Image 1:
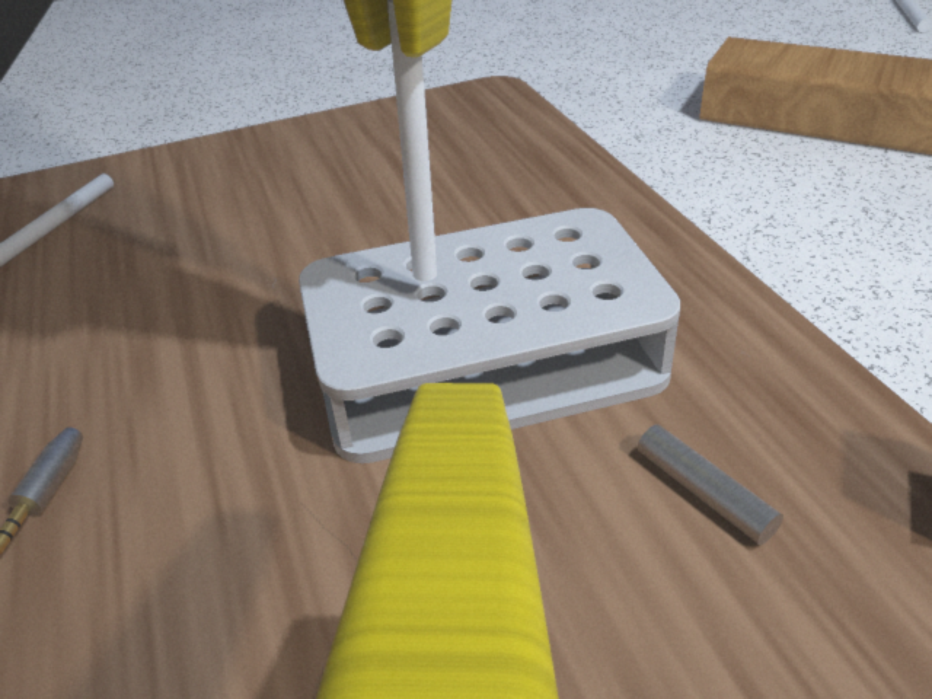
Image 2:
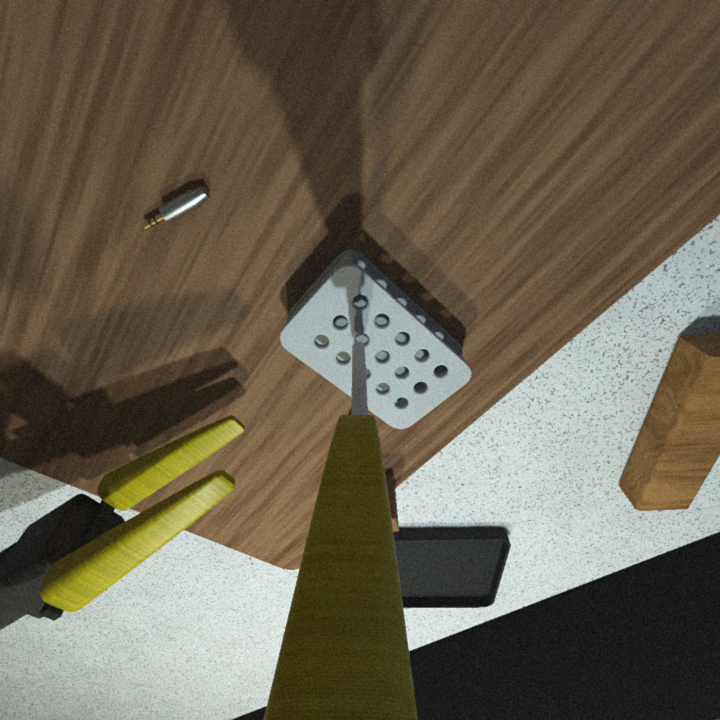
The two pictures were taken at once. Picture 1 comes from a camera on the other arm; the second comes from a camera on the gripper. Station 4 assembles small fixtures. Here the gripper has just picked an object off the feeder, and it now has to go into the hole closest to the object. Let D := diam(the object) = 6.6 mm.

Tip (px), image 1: x=424, y=274
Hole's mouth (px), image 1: x=431, y=292
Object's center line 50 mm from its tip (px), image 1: x=410, y=95
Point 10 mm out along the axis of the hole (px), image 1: x=427, y=262
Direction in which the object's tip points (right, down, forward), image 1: [0.04, 0.77, 0.64]
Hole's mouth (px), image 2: x=362, y=340
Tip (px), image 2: x=358, y=346
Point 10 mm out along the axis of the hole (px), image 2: x=361, y=349
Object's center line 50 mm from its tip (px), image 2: x=359, y=409
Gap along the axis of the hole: 7.2 mm
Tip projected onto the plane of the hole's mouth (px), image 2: x=358, y=340
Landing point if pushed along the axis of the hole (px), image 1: x=427, y=295
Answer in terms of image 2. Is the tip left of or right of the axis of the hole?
Left
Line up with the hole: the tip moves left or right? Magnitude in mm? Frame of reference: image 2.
Right, 1.8 mm
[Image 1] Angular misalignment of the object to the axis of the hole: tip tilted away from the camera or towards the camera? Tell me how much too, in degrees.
Towards, 1 deg
